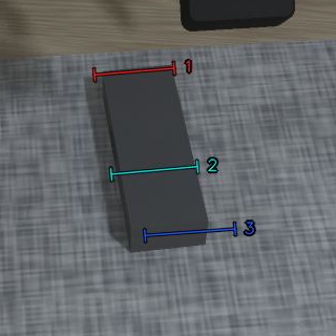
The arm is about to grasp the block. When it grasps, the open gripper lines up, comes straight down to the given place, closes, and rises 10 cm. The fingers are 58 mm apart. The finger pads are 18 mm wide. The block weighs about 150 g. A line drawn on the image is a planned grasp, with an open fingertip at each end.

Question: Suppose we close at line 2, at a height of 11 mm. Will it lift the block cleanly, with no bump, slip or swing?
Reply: Yes
